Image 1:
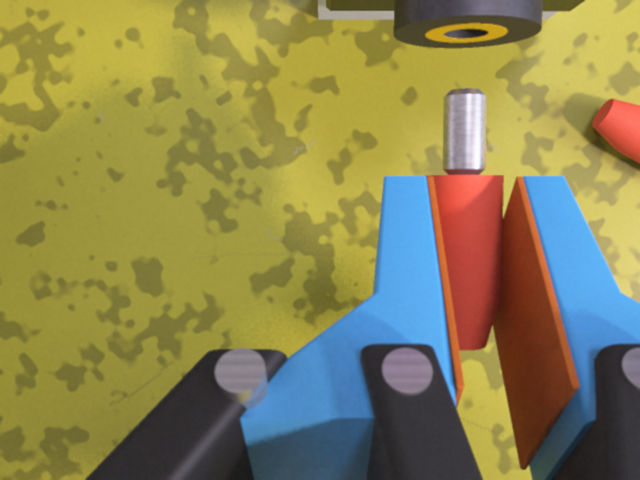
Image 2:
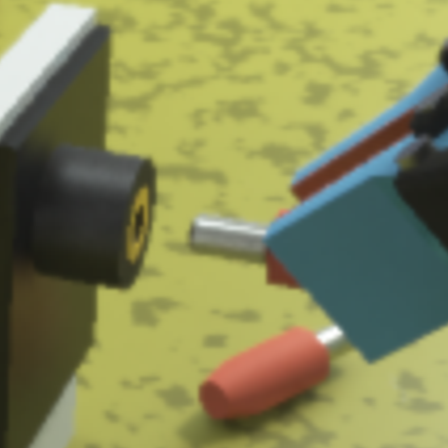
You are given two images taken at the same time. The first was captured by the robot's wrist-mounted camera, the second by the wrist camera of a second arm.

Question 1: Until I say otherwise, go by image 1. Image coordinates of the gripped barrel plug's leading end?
(465, 90)
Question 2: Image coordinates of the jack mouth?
(465, 33)
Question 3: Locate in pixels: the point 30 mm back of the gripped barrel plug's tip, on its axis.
(461, 318)
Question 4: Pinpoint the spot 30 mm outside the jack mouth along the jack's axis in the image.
(461, 264)
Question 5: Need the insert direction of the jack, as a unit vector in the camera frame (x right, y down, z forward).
[0.00, -1.00, -0.08]
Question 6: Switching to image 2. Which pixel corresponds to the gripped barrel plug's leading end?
(191, 232)
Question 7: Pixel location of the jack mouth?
(138, 224)
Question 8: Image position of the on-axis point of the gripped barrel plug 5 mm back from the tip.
(229, 239)
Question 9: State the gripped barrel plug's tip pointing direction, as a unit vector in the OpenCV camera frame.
[-0.90, -0.17, 0.40]
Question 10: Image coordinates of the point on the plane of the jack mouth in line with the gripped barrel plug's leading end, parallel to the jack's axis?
(138, 223)
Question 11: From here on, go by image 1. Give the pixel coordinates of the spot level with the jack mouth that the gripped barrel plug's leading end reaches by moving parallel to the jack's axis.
(466, 33)
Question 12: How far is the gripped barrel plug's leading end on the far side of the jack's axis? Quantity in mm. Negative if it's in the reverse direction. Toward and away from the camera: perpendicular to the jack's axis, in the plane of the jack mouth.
-0.1
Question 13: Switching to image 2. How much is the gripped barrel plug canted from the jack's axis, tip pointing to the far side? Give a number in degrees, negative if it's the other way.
0
